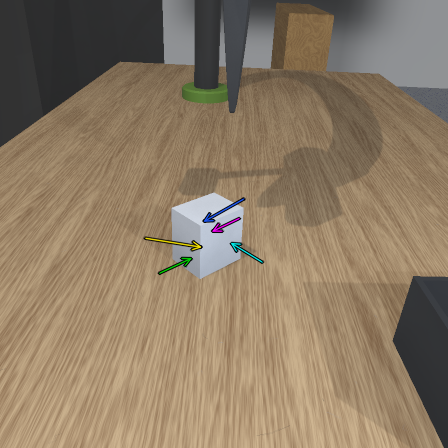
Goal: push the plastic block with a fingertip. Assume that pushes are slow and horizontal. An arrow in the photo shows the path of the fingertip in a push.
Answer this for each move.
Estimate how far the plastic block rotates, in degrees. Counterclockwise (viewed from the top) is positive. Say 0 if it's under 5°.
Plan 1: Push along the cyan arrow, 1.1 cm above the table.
26
